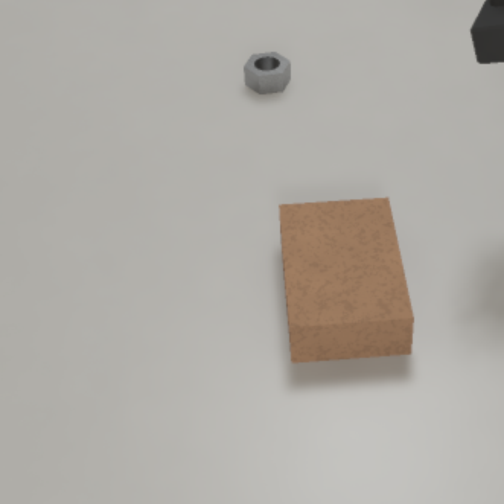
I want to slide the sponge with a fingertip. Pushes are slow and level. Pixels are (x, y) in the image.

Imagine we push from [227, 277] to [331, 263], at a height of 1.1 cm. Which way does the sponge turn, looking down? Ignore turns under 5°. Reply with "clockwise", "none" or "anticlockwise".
clockwise

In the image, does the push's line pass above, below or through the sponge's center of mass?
Above it

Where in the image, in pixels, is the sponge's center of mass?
[342, 276]

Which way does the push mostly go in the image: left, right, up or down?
right
